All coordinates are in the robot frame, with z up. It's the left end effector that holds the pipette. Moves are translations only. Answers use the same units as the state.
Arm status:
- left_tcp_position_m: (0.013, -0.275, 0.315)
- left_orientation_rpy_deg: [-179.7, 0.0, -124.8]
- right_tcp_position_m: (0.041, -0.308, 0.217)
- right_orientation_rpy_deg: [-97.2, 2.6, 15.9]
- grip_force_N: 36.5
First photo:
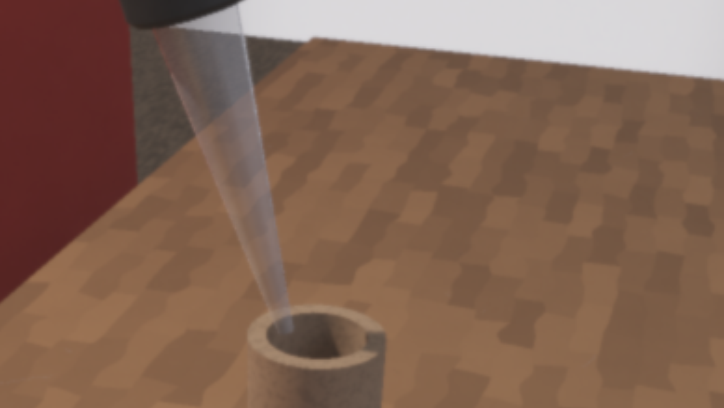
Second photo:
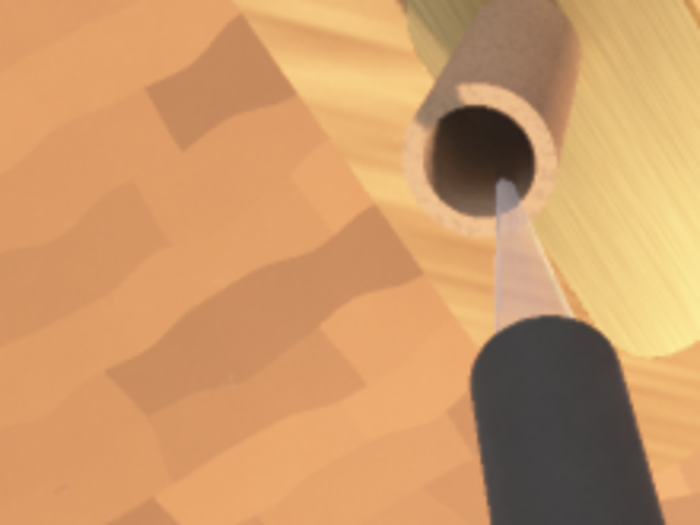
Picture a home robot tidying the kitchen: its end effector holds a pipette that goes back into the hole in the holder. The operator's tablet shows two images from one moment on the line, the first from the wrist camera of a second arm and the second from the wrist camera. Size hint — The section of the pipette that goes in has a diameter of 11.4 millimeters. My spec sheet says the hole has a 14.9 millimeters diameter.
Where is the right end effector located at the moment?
(0.041, -0.308, 0.217)
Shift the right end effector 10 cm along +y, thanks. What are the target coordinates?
(0.041, -0.208, 0.217)
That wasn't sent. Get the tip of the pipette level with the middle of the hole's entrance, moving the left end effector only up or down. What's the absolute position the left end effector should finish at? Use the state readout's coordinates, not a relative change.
(0.013, -0.275, 0.315)
